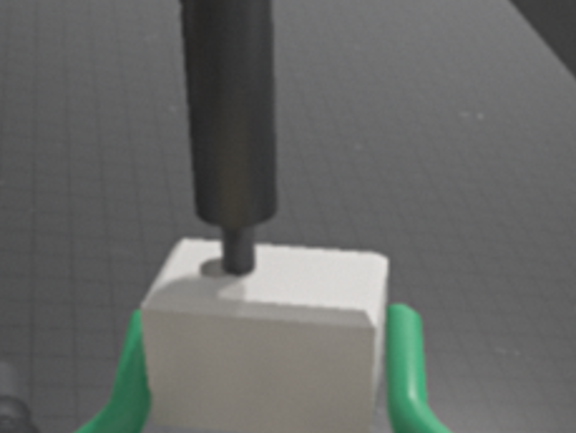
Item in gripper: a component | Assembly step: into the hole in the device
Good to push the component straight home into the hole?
No. Shift the component 2.8 mm left and 0.8 mm away from the camera. Then push it straight in.
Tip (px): (239, 268)
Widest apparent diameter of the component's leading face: 35 px
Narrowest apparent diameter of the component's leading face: 17 px
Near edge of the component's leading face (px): (239, 276)
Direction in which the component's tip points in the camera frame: [-0.02, 0.84, 0.54]
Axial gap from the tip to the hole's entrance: 0.1 mm
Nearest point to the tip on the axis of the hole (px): (217, 266)
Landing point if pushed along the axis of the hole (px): (239, 269)
